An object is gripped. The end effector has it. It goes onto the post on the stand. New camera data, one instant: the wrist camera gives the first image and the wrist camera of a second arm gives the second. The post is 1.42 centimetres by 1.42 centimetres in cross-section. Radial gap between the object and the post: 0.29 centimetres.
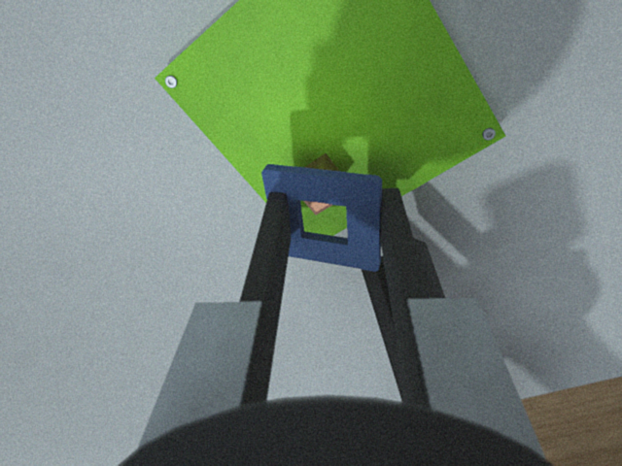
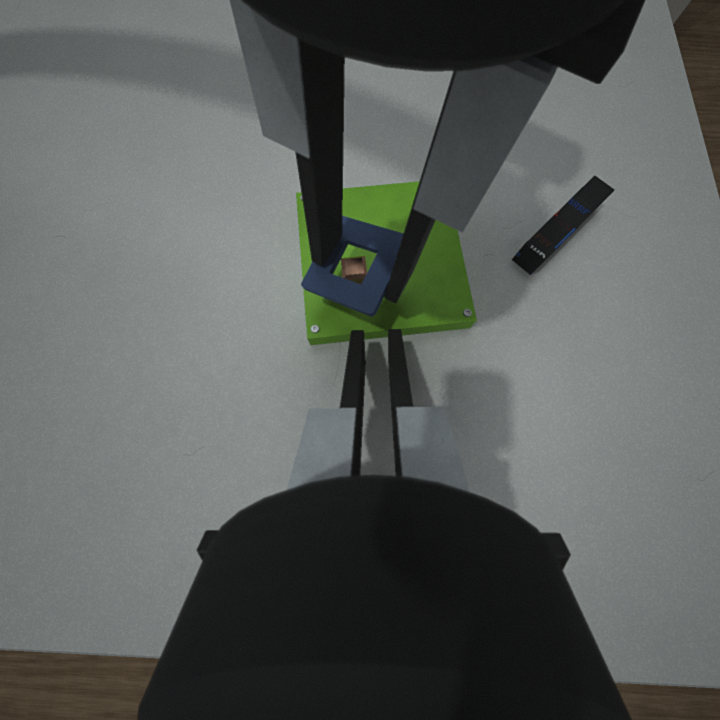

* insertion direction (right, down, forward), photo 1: [0.09, -0.54, 0.83]
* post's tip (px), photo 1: [318, 197]
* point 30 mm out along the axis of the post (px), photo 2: [353, 232]
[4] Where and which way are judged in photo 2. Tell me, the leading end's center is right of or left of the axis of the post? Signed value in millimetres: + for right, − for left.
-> +0.9
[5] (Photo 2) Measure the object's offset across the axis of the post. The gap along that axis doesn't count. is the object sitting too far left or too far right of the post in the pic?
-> too far right
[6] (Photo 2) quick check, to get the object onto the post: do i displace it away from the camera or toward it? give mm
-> away from the camera, 5.0 mm
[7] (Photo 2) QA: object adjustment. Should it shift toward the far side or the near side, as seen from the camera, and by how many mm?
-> Far side, 5.0 mm
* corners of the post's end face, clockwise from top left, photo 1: [301, 194], [321, 181], [335, 200], [316, 212]
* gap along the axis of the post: 8.7 mm
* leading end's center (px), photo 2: [355, 265]
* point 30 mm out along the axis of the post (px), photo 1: [312, 237]
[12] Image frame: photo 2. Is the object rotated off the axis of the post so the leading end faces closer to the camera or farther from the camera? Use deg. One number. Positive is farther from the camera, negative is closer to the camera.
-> +1
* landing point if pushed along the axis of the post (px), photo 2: [355, 273]
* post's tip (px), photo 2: [354, 266]
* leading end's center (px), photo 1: [325, 216]
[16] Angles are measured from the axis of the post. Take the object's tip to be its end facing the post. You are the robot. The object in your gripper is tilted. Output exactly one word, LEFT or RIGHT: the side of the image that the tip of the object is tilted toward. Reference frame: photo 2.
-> RIGHT
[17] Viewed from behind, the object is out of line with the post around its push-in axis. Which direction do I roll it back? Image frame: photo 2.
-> Counterclockwise
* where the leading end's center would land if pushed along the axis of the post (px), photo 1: [326, 205]
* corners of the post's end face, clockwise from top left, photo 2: [344, 258], [362, 257], [364, 273], [346, 275]
